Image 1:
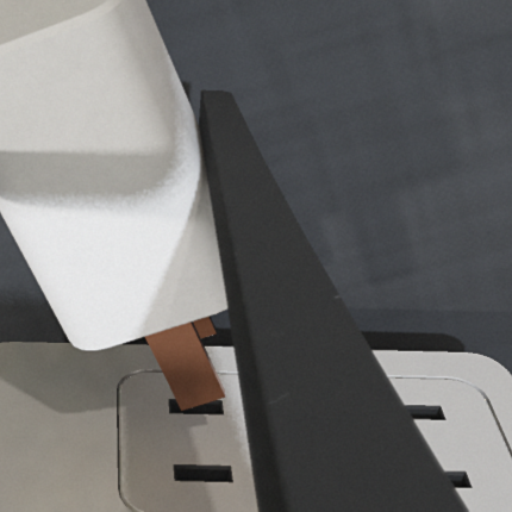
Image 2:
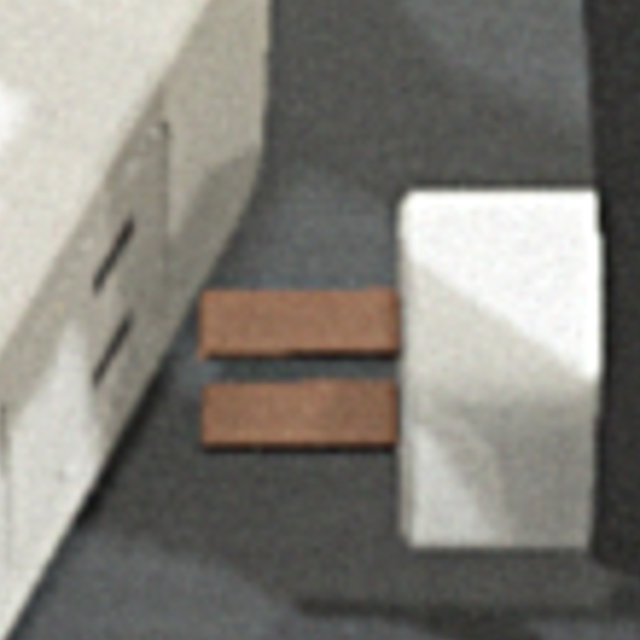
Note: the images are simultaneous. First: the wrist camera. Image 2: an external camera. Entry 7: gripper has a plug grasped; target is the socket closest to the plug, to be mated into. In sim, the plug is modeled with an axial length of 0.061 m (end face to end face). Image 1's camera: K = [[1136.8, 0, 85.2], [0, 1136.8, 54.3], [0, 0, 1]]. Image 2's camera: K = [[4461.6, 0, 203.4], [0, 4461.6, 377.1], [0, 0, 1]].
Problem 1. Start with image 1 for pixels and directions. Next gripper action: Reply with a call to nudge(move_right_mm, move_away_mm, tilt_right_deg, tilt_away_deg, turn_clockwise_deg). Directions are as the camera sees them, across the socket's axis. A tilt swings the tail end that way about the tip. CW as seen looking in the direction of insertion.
nudge(0.7, -5.0, 23, 6, 0)

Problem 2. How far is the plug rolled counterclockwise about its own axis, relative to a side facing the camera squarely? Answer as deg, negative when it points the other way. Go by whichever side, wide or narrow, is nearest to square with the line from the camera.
-13
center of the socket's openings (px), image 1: (199, 438)
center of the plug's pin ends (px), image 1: (199, 369)
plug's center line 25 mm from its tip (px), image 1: (135, 233)
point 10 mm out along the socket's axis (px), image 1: (203, 382)
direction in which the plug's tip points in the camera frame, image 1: [0.38, 0.83, 0.42]
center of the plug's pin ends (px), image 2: (199, 372)
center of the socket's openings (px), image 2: (112, 304)
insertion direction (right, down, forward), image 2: [-0.92, -0.33, 0.23]
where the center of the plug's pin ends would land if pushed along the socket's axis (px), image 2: (112, 341)
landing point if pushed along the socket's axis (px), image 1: (196, 413)

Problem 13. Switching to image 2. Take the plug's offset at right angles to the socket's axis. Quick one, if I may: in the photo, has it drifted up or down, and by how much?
Down, 2.9 mm

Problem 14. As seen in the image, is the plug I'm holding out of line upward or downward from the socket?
downward
